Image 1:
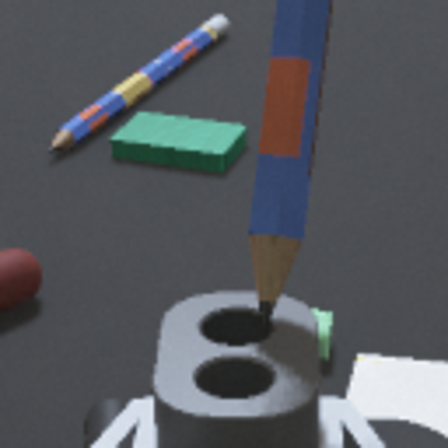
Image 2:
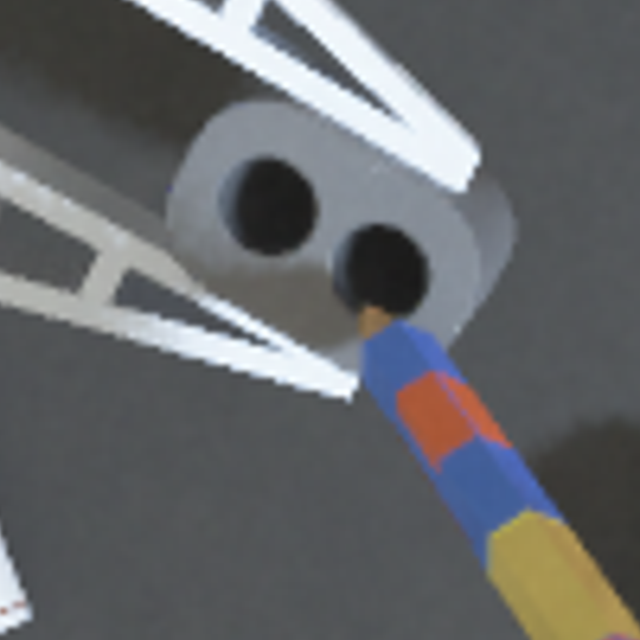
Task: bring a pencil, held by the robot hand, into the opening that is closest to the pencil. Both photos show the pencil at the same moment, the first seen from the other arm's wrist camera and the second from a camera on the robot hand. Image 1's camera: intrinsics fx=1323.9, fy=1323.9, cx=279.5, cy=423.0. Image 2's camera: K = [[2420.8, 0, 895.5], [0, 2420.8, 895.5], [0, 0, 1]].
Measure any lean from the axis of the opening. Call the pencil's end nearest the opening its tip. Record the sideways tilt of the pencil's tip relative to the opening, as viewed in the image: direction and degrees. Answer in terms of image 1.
Left, 8°
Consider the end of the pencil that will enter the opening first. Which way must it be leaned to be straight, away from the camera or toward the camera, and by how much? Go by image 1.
Away from the camera, 32°
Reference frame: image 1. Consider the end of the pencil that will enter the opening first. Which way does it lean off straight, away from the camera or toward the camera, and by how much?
Toward the camera, 32°
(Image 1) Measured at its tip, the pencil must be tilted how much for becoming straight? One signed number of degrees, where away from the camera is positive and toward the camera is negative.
+32°
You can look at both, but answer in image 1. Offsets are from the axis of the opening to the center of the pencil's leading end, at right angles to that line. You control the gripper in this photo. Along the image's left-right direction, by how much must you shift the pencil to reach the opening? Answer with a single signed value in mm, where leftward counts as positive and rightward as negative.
+4 mm
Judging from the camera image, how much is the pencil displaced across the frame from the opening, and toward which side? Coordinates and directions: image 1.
4 mm toward the right
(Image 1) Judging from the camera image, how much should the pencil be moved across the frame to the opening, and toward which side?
4 mm toward the left
